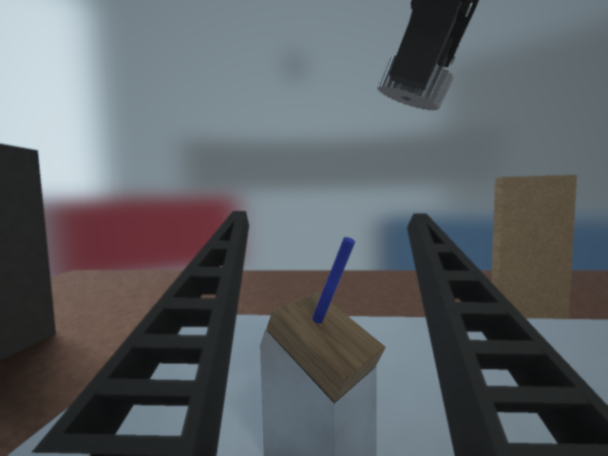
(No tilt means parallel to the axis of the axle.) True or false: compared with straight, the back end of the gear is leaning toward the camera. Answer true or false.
false
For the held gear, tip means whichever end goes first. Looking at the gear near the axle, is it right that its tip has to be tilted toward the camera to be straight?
No
